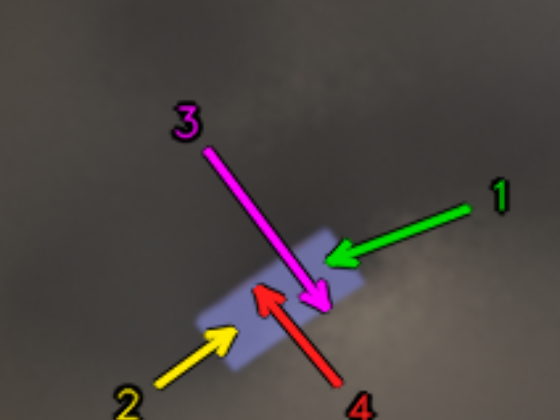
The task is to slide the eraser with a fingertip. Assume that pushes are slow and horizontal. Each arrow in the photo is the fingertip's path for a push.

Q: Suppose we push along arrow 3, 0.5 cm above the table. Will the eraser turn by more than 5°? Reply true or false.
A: true
